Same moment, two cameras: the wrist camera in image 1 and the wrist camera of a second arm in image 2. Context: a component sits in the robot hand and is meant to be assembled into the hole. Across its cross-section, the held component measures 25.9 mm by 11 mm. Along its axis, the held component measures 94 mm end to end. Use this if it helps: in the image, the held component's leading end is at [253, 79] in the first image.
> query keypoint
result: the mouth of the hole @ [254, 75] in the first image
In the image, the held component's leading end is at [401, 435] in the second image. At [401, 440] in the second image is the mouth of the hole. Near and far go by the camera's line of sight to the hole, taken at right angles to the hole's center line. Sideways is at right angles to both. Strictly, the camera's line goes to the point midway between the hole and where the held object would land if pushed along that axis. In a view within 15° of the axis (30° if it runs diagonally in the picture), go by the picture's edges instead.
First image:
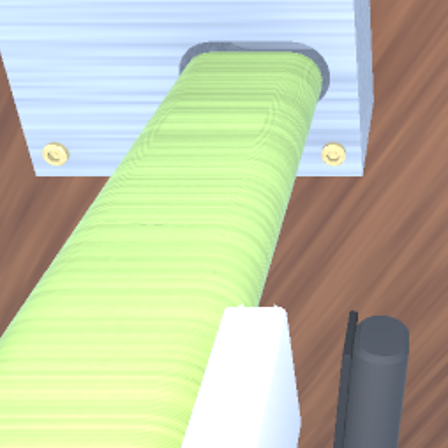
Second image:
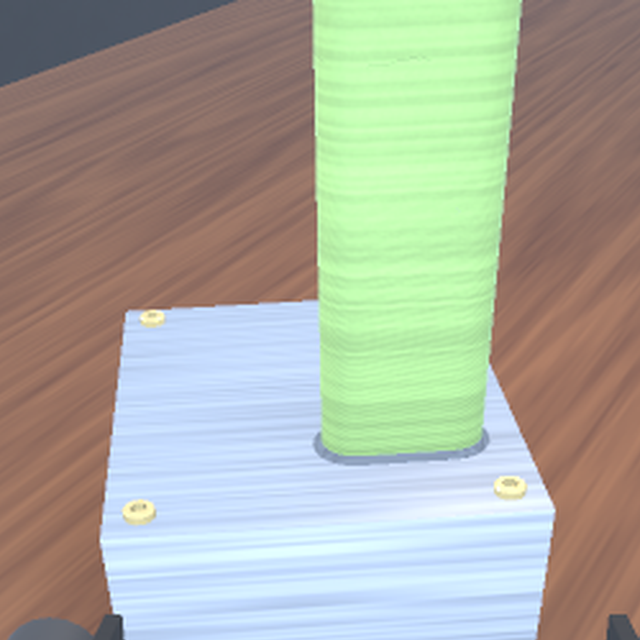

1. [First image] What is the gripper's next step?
It's lined up and straight, so push it straight in.
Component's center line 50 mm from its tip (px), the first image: [180, 232]
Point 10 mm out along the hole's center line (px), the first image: [243, 98]
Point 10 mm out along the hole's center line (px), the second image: [403, 384]
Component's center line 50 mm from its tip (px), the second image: [413, 100]
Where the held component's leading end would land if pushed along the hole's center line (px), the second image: [401, 441]
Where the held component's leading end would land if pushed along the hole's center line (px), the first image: [254, 77]
